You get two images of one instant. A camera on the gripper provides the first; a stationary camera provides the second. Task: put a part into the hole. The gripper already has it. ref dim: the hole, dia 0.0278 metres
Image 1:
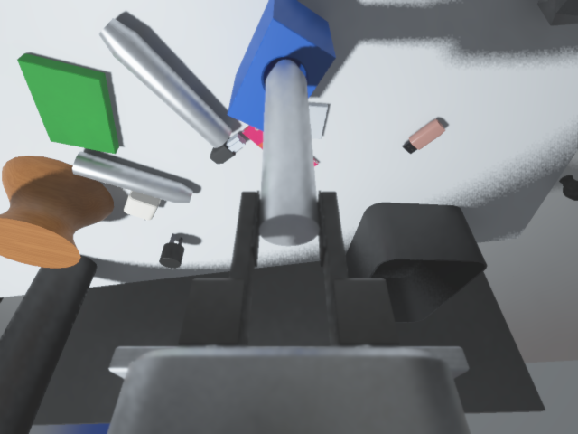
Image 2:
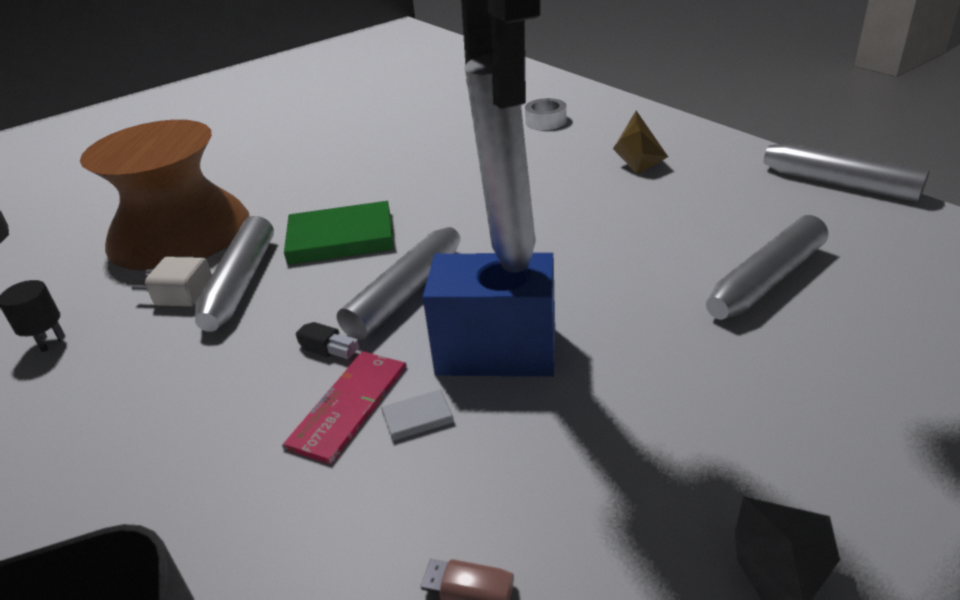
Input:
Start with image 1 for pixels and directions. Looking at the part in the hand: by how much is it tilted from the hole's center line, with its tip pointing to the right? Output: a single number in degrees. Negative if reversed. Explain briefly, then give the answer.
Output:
Tip at [286, 71]
50 mm back along its center line: [287, 125]
If it were straight, that would be at [285, 120]
The difference has a component of 1.2 px to the right
At about 1.95 px/mm, that's 1.2 / 1.95 = 0.6 mm
Its tail end leans asin(0.6 / 50) = 1° that way, so its tip points to the left
Answer: -1

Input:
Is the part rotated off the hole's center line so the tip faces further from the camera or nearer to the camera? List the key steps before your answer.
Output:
Tip at [286, 71]
50 mm back along its center line: [287, 125]
If it were straight, that would be at [285, 120]
The difference has a component of 5.6 px further from the camera
At about 1.69 px/mm, that's 5.6 / 1.69 = 3.3 mm
Its tail end leans asin(3.3 / 50) = 4° that way, so its tip points nearer to the camera
Answer: Nearer

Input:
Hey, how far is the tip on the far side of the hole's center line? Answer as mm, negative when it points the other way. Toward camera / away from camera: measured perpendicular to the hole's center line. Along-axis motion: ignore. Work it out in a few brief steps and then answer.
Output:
Image 1: tip at [286, 71], hole at [284, 80]
Image 2: tip at [516, 264], hole at [503, 275]
Let g be the gap along the axis, d the offset away from image 1's camera, and s the offset to the right in image 1
s ≈ 0.7 mm
In image 1 it looks -4.6 mm out along the axis: 0.46 g + 0.89 d = -4.6
In image 2 it looks 5.6 mm out along the axis: 0.82 g - 0.22 d - 0.52 s = 5.6
Solving: g = 5.2 mm, d = -7.8 mm
Answer: -7.8
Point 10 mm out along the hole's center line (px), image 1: [284, 88]
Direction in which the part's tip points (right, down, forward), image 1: [-0.02, -0.83, 0.56]
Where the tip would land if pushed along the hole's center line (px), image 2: [516, 271]
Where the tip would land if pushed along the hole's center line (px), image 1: [286, 67]

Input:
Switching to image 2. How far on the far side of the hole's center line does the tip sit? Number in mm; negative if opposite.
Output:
2.5

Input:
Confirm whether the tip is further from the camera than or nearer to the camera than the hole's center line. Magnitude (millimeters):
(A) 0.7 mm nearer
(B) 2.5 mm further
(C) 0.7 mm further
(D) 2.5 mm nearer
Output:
B
